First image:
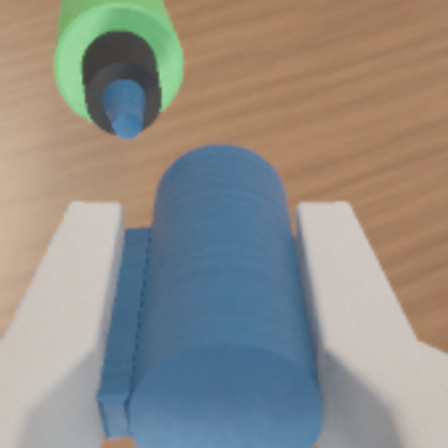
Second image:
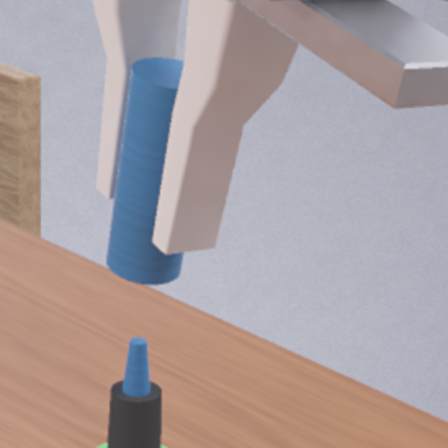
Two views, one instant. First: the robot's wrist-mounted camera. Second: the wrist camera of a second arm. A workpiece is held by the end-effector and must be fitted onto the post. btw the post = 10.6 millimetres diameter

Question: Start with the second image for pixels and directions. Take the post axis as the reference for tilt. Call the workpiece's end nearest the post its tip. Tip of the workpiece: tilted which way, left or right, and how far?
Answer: 6° to the left
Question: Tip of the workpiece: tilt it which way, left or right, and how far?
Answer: 6° to the right
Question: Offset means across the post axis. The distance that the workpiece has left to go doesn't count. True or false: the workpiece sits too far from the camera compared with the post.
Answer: True
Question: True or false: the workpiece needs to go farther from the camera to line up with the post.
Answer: False
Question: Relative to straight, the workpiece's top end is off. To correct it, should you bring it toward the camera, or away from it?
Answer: away
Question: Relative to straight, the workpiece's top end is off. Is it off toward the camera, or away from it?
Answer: toward
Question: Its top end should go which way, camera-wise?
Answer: Away from the camera.
